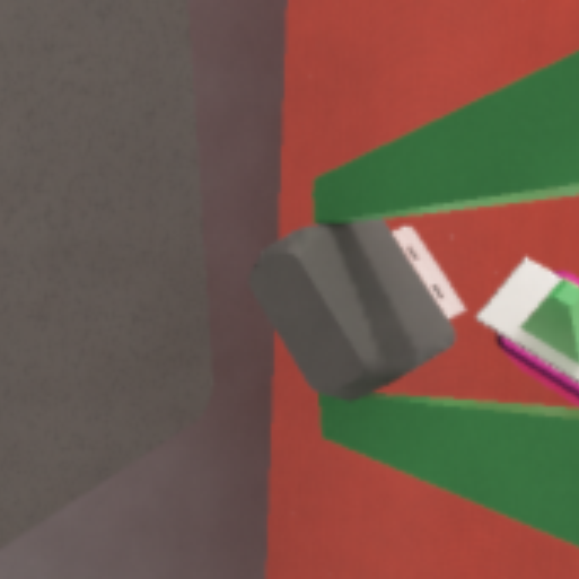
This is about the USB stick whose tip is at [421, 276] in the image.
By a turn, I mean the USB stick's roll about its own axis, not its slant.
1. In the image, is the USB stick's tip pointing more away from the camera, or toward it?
away

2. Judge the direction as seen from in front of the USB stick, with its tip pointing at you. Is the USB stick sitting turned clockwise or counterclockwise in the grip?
clockwise

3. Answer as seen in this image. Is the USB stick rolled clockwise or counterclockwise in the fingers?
counterclockwise

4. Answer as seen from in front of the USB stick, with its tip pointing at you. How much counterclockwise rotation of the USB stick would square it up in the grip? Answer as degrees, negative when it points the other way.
+27

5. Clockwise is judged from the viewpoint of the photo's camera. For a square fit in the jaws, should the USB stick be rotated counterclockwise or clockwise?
clockwise
